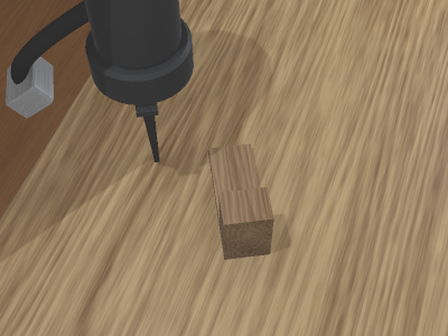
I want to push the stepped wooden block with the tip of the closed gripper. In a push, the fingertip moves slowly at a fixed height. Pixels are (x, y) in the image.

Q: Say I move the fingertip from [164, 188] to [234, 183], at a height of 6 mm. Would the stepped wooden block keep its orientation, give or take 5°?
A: No

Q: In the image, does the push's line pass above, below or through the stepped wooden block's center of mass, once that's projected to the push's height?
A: Above it

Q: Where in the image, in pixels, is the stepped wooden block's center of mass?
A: [241, 211]

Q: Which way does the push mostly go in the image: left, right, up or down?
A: right
